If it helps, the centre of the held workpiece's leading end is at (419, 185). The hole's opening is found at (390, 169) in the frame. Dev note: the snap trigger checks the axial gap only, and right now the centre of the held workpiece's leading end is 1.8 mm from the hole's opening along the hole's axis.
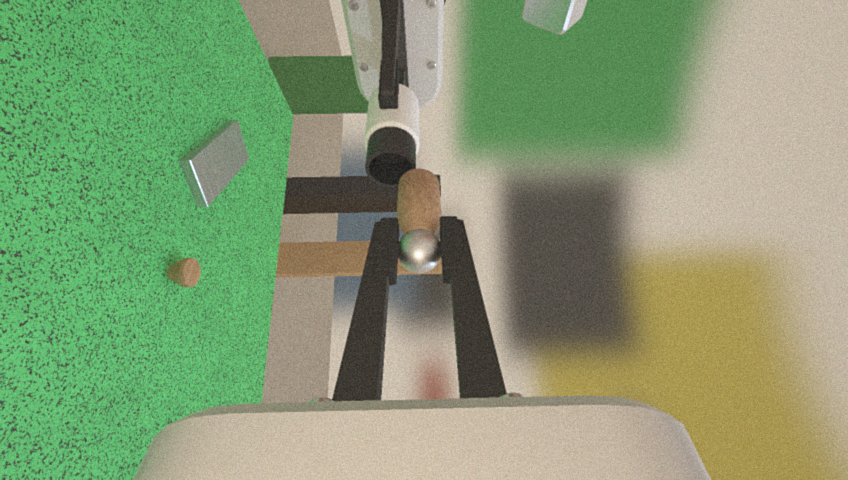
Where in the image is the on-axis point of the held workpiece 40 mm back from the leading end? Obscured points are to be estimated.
(419, 252)

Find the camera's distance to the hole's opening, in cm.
15.3 cm

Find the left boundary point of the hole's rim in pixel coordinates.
(368, 169)

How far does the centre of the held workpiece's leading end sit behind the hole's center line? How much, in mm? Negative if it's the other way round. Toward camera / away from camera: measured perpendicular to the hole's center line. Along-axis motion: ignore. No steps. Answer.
6.8

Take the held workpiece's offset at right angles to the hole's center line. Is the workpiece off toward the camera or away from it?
away

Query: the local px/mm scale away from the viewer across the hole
1.8

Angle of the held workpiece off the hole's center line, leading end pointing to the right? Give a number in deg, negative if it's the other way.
0.9

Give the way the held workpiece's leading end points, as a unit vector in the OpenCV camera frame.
[-0.01, -0.67, 0.74]

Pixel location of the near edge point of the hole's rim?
(390, 152)

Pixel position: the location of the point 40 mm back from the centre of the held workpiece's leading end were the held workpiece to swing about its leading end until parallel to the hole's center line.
(420, 267)

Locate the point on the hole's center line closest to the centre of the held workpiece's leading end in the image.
(390, 172)

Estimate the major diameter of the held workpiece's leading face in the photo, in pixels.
38 px

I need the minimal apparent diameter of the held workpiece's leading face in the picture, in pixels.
32 px

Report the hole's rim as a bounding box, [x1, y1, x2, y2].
[368, 152, 412, 184]

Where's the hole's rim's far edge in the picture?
(391, 184)

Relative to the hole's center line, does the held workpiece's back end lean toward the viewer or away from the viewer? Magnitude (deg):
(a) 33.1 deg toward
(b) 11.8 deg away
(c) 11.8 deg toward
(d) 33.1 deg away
c

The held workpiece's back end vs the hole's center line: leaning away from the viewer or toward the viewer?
Toward

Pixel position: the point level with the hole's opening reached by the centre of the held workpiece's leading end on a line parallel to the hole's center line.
(419, 182)

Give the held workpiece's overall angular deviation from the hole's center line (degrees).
11.9 deg
